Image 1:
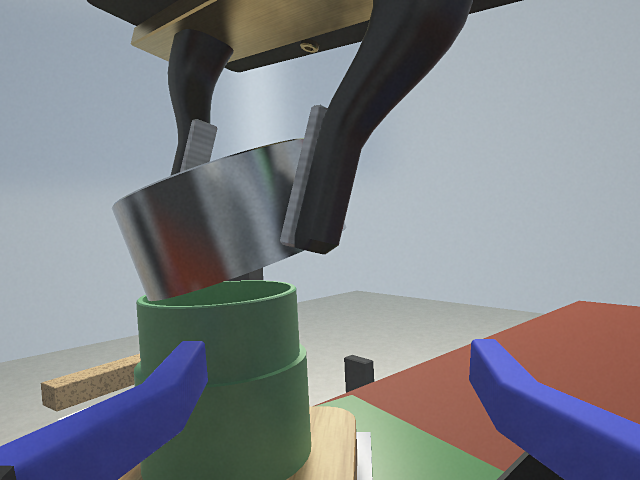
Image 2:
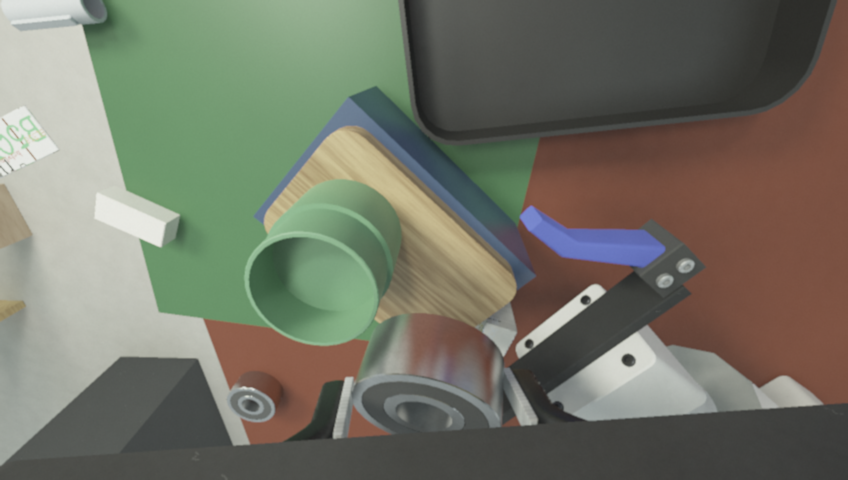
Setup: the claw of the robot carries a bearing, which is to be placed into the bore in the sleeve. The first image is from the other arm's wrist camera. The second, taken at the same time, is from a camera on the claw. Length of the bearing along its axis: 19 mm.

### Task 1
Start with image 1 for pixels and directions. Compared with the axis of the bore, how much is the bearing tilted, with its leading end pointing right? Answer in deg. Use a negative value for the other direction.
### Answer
17
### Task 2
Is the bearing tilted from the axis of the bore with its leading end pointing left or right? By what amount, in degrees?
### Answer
17 degrees right
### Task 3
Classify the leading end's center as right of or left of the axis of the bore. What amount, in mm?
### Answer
8.1 mm right
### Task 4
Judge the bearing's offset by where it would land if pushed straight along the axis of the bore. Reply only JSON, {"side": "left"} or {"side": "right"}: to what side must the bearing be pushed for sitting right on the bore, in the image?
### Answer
{"side": "left"}
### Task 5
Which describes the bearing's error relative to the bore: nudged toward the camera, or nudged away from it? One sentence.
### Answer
It's nudged toward the camera.
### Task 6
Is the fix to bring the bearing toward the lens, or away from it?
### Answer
Away from the lens, 44.7 mm.
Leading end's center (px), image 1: (250, 260)
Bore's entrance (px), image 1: (219, 291)
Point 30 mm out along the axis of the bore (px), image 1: (212, 193)
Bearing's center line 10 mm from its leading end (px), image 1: (233, 216)
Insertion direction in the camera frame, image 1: [0.05, 1.00, 0.05]
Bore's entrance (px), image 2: (311, 293)
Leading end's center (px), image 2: (435, 356)
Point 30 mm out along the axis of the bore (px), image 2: (274, 357)
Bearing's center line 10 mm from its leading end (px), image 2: (429, 385)
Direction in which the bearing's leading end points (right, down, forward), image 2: [0.21, -0.64, 0.73]
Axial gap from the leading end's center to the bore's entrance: 12.7 mm
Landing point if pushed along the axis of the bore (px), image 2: (436, 329)
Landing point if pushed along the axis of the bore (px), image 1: (253, 319)
